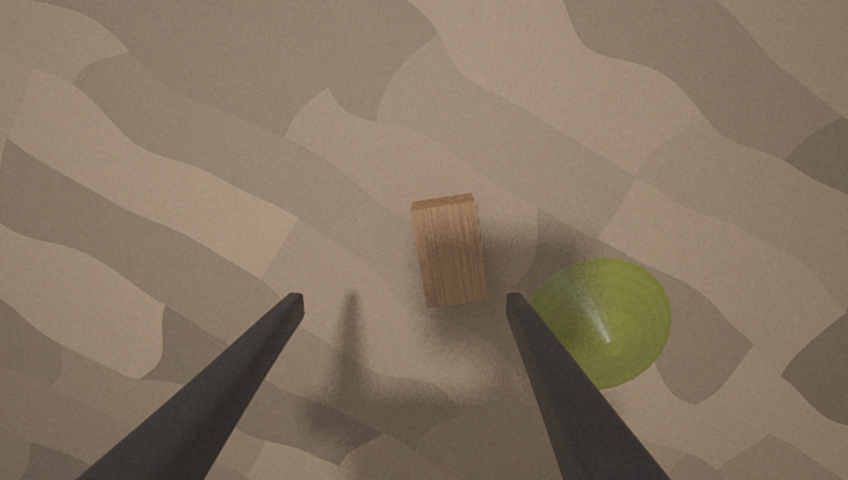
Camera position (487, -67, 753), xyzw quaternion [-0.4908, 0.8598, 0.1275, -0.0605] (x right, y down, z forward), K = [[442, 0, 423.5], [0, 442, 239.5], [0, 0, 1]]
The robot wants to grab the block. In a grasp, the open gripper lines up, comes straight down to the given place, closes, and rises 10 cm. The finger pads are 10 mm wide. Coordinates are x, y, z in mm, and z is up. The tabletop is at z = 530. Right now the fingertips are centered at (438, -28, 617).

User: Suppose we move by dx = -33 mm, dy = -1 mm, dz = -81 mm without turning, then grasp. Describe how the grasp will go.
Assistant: It's held firmly, and lifts cleanly.
